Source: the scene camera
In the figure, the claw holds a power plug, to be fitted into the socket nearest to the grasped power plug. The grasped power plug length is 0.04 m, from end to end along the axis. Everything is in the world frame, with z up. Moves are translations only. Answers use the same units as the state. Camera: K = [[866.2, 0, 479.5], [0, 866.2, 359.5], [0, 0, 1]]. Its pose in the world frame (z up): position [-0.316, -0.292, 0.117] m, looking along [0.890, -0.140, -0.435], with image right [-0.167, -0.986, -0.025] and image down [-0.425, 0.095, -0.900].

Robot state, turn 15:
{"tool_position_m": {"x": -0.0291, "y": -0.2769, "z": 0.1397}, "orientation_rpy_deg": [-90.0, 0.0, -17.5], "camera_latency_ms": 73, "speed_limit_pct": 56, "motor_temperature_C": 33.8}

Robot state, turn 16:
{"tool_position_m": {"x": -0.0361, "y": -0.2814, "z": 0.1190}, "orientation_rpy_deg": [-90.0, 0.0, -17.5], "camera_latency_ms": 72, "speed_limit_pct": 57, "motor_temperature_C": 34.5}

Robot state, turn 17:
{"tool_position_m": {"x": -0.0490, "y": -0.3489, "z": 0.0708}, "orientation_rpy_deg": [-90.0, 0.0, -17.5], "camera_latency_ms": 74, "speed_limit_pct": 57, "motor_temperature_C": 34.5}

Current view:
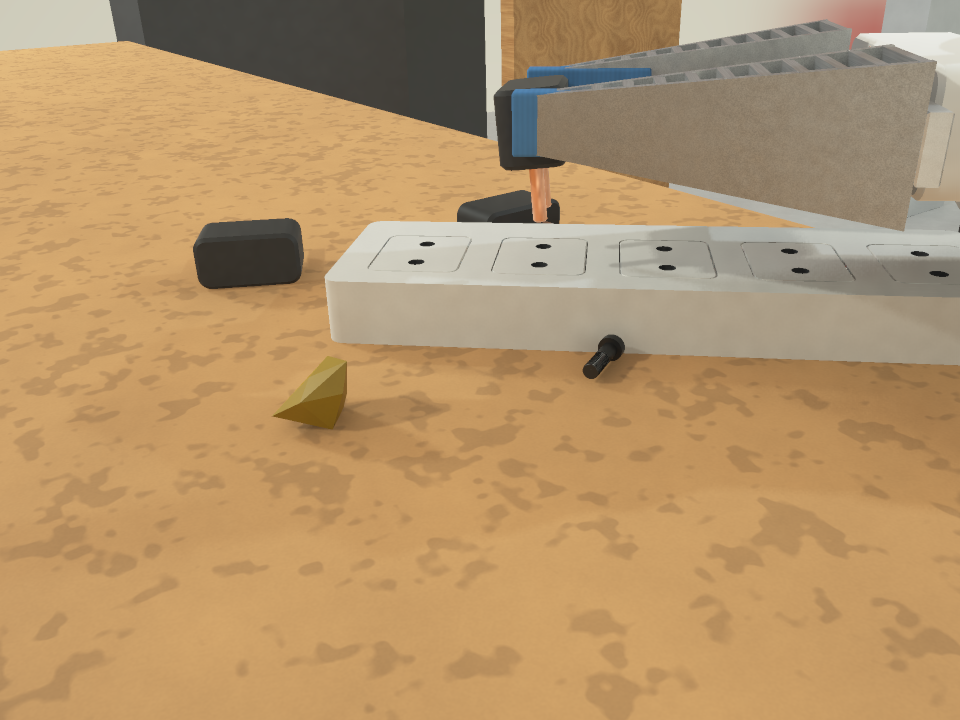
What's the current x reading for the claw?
-0.0490 m
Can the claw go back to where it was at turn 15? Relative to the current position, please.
{"x": 0.0199, "y": 0.0720, "z": 0.0689}
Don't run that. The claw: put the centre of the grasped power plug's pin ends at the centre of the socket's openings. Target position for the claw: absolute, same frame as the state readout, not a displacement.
{"x": -0.0415, "y": -0.3504, "z": 0.0542}
